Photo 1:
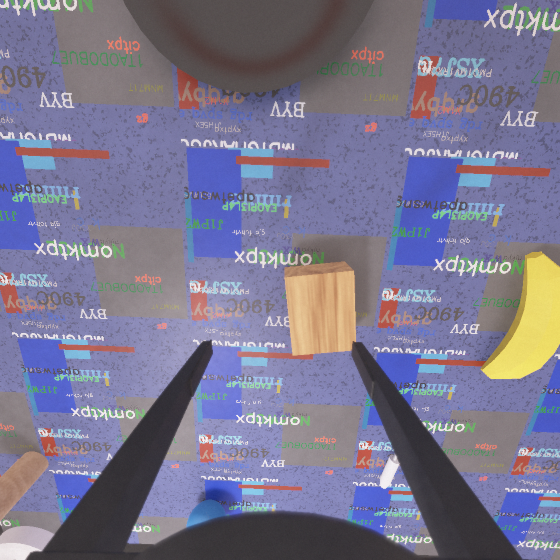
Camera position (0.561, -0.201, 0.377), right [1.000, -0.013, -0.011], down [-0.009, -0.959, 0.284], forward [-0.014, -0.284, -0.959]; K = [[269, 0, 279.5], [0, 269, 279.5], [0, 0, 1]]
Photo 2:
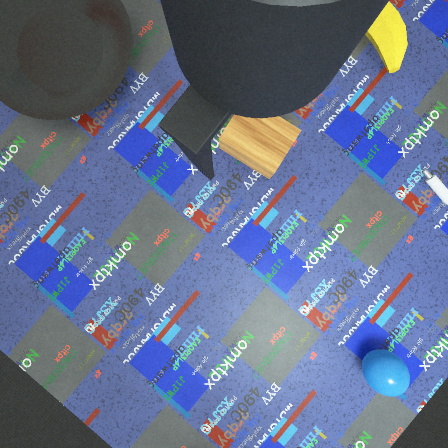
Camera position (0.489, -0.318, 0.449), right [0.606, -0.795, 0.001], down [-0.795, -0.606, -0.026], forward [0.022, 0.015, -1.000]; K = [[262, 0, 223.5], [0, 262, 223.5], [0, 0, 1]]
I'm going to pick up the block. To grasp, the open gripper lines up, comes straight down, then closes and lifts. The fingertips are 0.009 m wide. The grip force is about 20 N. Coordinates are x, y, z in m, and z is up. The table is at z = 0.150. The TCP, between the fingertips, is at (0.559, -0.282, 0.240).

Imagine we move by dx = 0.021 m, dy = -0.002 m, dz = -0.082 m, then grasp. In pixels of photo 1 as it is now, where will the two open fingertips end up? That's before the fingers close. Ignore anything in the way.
(260, 299) and (352, 300)

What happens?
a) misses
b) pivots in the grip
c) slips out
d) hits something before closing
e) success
e
